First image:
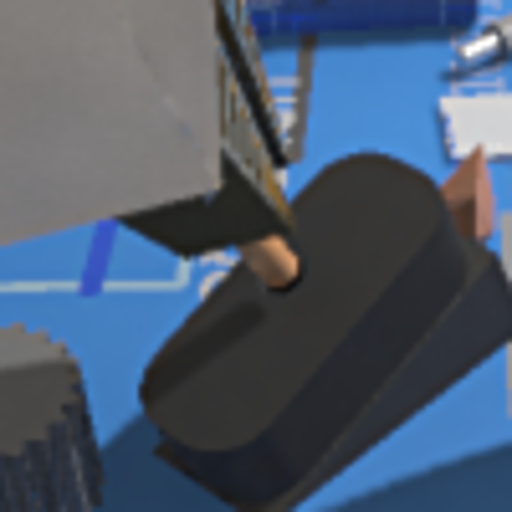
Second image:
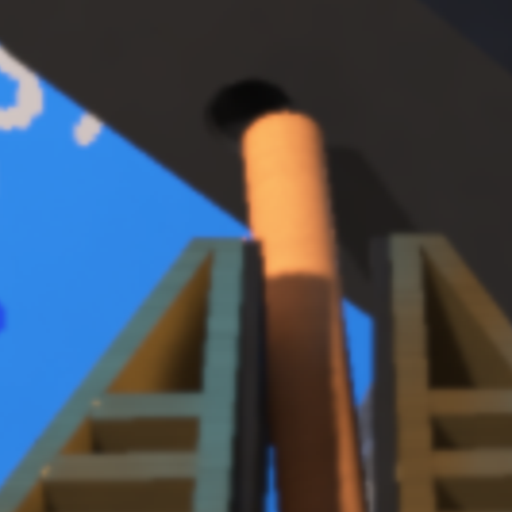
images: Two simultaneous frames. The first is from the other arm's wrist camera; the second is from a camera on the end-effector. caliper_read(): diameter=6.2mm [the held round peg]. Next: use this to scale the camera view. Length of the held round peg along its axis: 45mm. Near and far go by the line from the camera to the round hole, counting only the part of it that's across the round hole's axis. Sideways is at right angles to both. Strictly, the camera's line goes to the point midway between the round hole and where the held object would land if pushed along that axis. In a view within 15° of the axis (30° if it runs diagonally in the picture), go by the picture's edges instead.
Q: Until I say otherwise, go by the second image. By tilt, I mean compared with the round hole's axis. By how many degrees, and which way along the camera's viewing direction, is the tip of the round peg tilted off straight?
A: 6.1° toward the camera

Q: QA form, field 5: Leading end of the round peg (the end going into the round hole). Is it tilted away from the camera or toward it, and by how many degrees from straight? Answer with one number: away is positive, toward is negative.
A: -6.1°

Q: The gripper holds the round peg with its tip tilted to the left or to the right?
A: The tip is tilted to the left.

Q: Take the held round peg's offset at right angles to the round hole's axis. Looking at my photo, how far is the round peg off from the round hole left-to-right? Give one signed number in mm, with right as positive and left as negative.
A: +2.5 mm

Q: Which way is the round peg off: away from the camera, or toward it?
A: toward
